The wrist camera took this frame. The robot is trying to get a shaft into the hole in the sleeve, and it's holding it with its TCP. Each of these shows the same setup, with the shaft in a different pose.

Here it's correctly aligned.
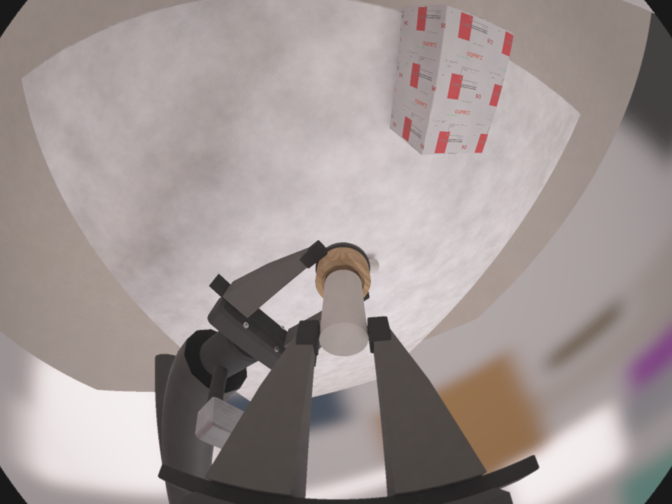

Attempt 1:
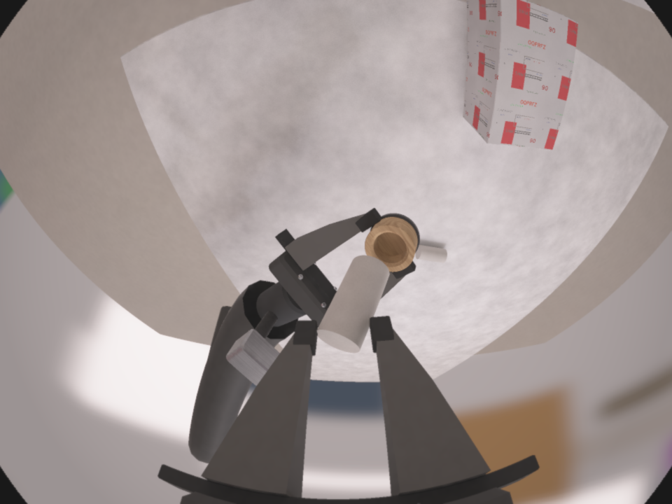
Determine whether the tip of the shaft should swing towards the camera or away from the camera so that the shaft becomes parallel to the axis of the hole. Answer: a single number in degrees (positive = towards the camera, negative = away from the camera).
-19.7
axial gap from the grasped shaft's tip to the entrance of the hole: 31.9 mm

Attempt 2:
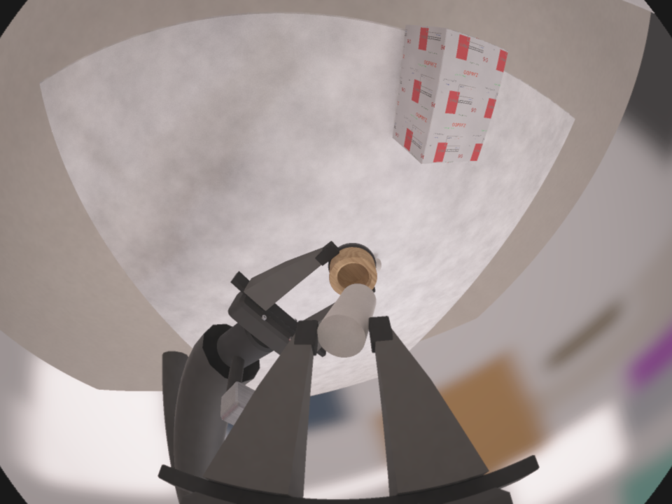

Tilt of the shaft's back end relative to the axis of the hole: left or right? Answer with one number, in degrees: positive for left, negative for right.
11.8

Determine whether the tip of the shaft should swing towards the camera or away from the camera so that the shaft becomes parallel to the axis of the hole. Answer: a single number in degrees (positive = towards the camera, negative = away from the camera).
16.6
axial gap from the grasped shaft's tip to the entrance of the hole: 28.6 mm

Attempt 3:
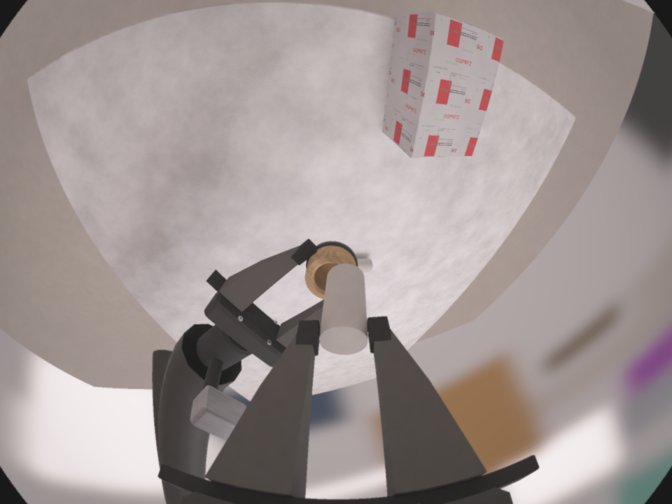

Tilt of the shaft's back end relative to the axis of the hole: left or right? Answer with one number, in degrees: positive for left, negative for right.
2.1

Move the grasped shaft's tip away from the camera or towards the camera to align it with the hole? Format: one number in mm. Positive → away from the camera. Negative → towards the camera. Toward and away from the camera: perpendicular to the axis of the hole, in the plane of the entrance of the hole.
8.7

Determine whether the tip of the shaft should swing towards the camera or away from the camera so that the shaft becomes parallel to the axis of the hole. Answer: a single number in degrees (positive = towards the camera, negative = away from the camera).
-7.7
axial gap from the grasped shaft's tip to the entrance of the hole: 12.7 mm
